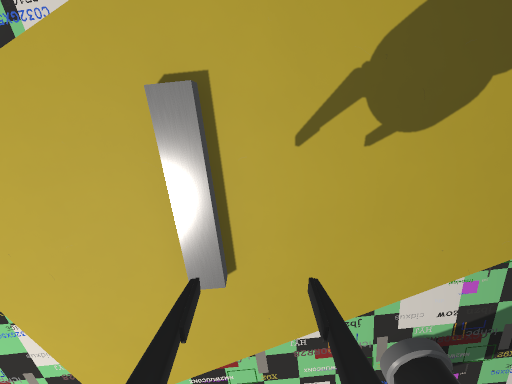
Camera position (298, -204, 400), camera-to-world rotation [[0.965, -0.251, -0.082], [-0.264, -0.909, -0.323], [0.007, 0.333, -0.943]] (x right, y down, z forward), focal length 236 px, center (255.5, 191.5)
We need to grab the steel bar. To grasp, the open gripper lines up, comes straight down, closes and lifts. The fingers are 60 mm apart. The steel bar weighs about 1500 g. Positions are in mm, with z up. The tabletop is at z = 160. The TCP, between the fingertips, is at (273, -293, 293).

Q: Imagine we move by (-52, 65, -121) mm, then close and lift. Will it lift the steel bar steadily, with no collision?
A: No.

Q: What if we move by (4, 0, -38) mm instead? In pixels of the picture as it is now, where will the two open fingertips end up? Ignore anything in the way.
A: (217, 245) and (302, 245)

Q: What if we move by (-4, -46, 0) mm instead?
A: (219, 344) and (316, 343)

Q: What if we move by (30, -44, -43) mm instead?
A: (268, 281) and (345, 281)
